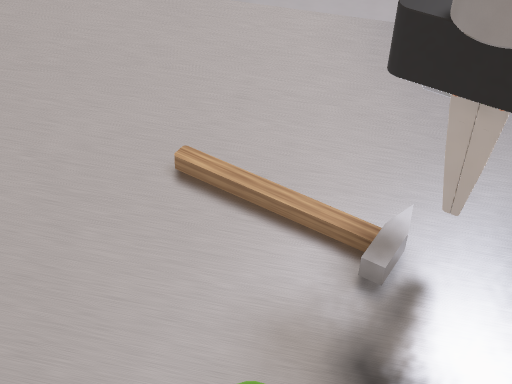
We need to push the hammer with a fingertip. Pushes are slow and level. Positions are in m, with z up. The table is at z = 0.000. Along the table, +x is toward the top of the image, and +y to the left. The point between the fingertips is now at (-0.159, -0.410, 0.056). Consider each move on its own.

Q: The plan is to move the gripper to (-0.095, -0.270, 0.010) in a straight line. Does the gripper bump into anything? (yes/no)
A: yes

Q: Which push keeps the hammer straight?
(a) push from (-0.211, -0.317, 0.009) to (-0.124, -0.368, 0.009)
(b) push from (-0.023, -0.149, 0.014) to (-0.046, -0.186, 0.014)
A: (b)

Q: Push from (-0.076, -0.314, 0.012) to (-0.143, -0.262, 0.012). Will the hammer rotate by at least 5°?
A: Yes.

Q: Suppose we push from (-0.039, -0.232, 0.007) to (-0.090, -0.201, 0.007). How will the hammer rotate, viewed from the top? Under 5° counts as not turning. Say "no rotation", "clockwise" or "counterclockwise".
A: counterclockwise

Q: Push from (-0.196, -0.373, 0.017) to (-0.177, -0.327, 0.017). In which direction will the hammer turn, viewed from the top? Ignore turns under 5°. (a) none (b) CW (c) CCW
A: b

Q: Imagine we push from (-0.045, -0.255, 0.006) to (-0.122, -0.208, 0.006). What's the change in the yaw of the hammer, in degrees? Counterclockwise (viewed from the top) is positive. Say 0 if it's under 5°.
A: 26

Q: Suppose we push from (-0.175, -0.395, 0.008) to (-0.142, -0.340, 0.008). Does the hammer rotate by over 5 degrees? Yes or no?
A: No

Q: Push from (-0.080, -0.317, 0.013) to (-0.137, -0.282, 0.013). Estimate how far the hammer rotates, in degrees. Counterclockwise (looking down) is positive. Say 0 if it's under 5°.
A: 29

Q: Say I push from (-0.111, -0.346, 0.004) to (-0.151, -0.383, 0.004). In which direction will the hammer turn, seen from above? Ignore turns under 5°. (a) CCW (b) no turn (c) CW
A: c

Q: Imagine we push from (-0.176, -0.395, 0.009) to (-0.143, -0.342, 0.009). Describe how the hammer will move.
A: It slides along with almost no turn.
